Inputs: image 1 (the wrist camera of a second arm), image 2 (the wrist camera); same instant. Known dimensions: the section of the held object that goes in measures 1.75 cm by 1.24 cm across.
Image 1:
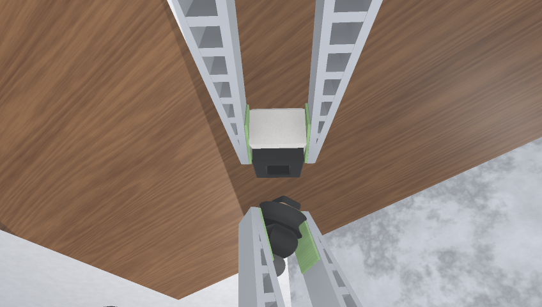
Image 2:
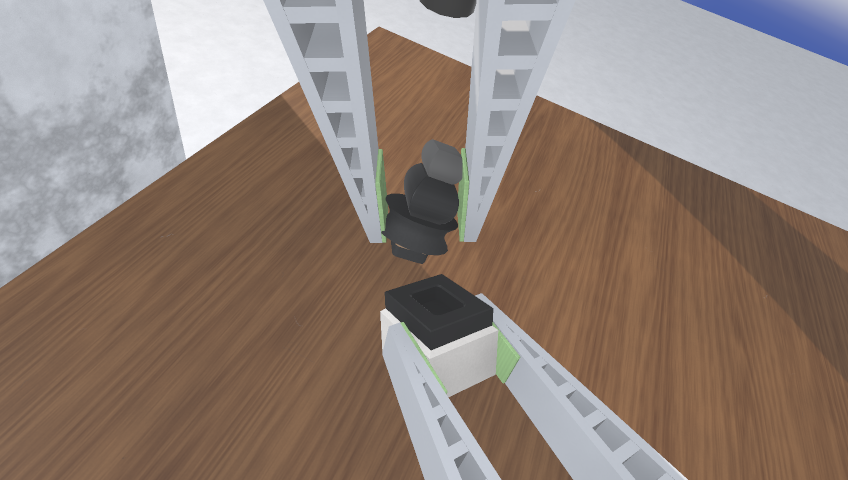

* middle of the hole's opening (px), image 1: (278, 170)
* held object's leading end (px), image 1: (285, 202)
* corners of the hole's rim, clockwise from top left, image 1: (265, 166), (290, 165), (289, 174), (267, 175)
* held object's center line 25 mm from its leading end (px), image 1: (272, 244)
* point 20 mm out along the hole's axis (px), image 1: (278, 207)
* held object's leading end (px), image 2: (406, 250)
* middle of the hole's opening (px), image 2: (437, 298)
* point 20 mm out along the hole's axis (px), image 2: (437, 248)
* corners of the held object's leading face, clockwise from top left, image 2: (390, 236), (419, 245), (423, 264), (392, 255)
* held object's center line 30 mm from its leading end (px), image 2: (436, 175)
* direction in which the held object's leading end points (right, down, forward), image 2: [-0.36, 0.87, 0.33]
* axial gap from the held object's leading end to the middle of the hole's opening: 15.1 mm
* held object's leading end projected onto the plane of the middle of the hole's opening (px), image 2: (407, 286)
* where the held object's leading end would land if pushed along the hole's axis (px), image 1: (285, 176)
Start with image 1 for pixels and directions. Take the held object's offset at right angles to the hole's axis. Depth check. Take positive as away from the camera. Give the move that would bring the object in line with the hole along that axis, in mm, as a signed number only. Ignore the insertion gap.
-13.9
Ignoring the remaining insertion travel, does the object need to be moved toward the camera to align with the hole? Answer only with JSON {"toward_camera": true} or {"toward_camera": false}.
{"toward_camera": true}
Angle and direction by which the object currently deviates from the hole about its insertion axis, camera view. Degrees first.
26° clockwise
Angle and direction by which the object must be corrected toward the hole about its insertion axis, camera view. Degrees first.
26° counterclockwise
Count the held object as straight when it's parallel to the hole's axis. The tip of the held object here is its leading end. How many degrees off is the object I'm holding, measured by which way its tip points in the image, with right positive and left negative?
18°
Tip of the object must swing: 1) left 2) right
1
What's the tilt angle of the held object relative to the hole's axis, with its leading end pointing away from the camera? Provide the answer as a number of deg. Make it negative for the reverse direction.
12
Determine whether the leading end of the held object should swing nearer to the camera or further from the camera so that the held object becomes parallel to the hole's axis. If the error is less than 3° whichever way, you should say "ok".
nearer
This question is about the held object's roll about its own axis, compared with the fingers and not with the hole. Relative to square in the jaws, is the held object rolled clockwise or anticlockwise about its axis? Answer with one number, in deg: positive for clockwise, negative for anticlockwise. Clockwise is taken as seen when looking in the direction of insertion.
-7
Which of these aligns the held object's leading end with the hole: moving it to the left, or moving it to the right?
left
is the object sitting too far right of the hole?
yes
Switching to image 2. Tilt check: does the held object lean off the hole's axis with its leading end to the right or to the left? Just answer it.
left
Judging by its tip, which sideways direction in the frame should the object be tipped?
Right
